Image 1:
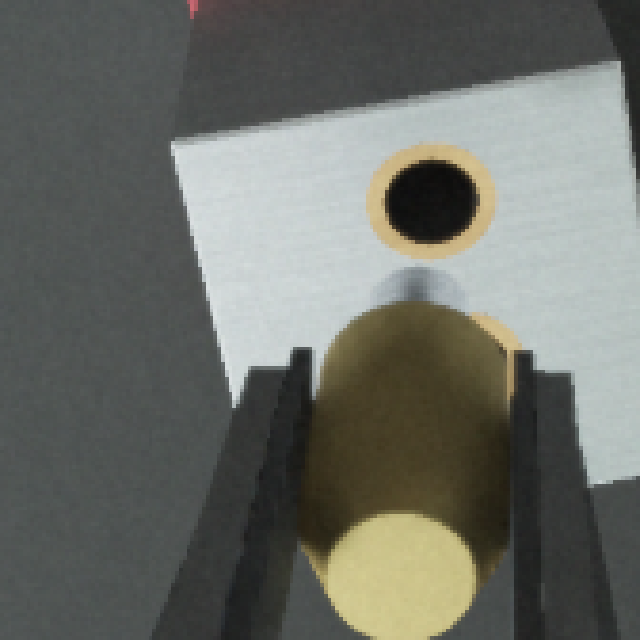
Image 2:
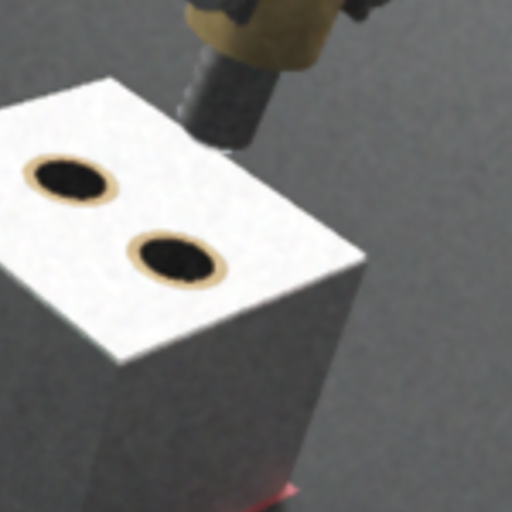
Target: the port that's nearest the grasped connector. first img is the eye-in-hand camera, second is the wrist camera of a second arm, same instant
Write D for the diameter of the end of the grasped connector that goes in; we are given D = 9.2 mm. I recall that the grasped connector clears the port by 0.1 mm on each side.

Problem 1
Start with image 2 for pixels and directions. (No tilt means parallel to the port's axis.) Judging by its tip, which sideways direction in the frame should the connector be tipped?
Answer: Right
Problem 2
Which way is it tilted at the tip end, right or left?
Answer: left
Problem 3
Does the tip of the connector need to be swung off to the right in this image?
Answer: Yes.
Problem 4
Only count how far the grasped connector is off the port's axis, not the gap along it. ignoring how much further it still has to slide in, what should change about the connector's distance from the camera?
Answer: make it closer
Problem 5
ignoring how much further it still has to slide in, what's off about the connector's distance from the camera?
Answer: it's too far
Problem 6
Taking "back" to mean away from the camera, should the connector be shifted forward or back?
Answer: forward
